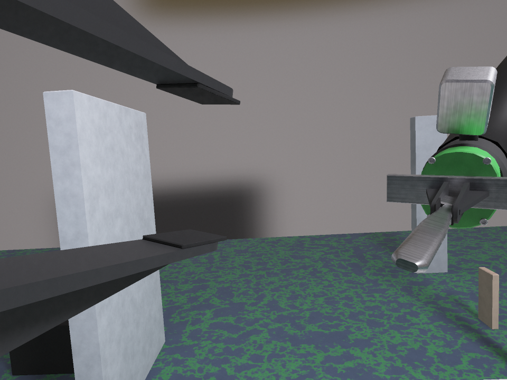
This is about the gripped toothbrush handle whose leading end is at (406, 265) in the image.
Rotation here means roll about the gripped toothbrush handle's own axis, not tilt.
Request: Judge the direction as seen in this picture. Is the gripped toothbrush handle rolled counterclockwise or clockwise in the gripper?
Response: Clockwise
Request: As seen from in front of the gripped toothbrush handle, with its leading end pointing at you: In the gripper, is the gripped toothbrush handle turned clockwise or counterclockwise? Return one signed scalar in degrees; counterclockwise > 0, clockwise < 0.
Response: -13
